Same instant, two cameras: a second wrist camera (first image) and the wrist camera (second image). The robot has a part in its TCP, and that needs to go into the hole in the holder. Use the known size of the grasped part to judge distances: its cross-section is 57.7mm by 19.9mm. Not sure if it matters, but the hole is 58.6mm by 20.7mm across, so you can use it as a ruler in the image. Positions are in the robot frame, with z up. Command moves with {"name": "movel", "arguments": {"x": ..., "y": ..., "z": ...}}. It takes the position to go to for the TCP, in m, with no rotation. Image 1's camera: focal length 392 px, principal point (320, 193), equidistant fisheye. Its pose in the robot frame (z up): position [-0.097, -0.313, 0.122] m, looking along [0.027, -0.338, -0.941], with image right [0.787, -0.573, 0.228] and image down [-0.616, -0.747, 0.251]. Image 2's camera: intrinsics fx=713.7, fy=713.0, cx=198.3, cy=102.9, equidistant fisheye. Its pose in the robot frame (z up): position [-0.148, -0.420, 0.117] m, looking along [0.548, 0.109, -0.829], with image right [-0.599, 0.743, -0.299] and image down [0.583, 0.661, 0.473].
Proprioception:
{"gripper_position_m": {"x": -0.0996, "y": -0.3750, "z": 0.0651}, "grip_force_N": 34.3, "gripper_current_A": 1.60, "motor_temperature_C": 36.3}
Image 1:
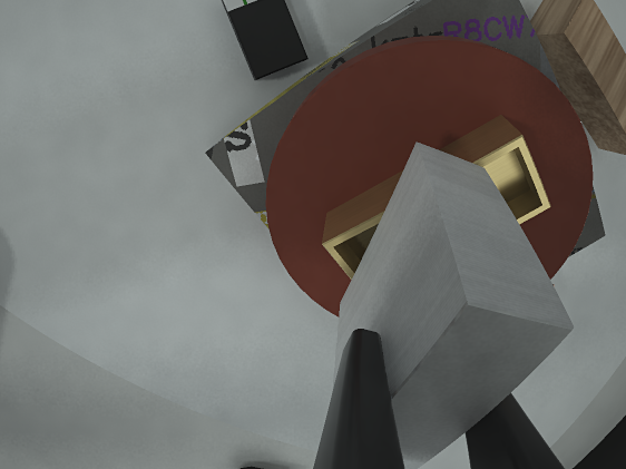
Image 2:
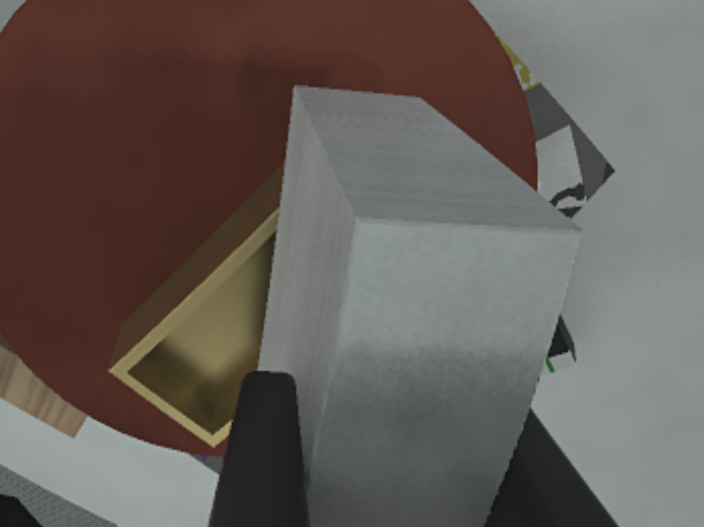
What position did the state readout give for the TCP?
{"x": -0.0996, "y": -0.3750, "z": 0.0651}
